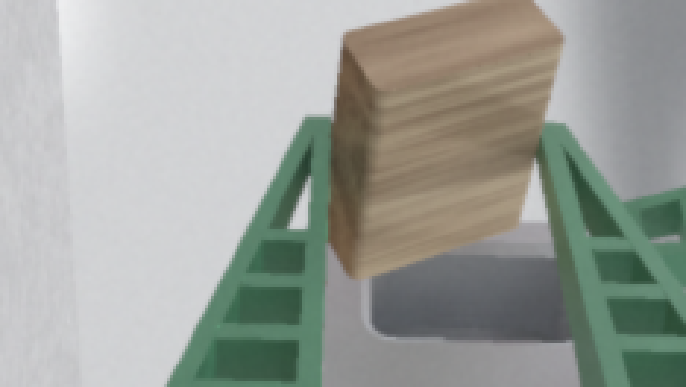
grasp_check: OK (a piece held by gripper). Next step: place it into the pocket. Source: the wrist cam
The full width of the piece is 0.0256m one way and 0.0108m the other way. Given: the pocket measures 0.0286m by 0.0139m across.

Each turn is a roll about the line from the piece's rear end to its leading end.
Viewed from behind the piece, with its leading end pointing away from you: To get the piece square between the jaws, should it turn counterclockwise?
No
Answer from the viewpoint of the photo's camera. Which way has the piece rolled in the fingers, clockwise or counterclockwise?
Counterclockwise
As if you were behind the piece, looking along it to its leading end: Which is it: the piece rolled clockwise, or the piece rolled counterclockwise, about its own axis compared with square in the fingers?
Counterclockwise
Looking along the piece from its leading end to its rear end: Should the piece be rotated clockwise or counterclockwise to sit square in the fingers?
Counterclockwise
